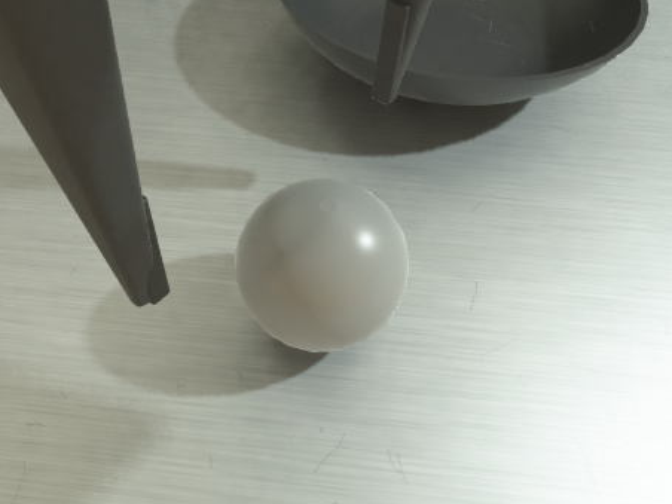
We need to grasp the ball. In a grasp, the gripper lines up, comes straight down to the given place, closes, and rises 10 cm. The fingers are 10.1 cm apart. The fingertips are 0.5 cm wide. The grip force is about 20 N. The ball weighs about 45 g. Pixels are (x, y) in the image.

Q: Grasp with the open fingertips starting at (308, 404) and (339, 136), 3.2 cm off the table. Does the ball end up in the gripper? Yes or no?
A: Yes
